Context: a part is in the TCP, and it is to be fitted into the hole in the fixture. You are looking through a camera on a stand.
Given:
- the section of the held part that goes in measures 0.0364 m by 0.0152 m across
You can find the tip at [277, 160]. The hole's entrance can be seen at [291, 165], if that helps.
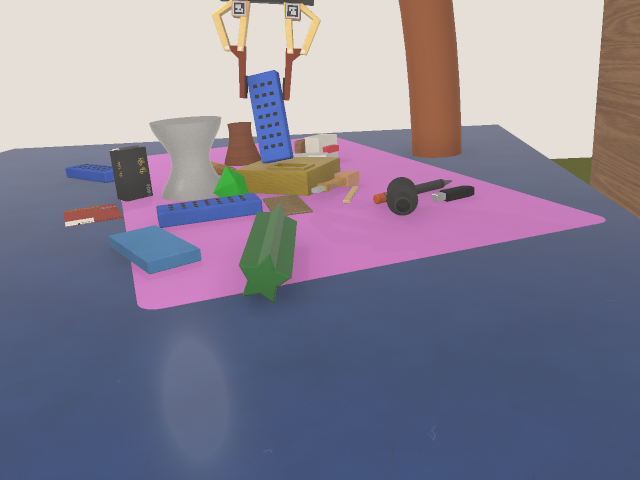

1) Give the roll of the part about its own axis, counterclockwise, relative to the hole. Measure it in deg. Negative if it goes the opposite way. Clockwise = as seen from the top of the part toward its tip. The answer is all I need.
14
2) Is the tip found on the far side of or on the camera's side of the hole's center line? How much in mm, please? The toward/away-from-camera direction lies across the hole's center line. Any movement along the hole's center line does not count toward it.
Hard to tell from this view: probably between 1 mm to the camera's side and 26 mm to the far side. A closer look or another angle would help.
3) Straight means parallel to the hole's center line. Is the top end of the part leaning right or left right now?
Left
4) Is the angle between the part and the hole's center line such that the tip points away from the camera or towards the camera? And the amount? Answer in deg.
Towards, 16 degrees
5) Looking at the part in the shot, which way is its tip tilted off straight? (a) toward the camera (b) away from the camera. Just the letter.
a
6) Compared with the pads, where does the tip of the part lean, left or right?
Right
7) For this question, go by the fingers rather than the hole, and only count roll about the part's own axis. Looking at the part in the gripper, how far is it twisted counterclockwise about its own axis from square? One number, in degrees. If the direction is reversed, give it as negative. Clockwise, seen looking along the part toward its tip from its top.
-13
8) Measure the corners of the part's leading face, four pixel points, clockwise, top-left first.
[262, 163], [289, 157], [292, 158], [266, 163]
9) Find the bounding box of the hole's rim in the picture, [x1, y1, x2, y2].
[273, 163, 309, 166]
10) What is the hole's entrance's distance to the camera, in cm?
68.7 cm
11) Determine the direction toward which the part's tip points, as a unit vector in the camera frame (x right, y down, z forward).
[0.17, 0.98, 0.04]
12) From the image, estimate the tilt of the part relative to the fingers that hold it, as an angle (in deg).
17 degrees
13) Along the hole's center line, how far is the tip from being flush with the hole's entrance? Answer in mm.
4 mm
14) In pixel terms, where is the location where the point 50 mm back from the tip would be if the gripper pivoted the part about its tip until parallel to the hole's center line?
[274, 117]
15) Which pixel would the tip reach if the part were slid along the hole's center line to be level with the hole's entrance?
[278, 164]
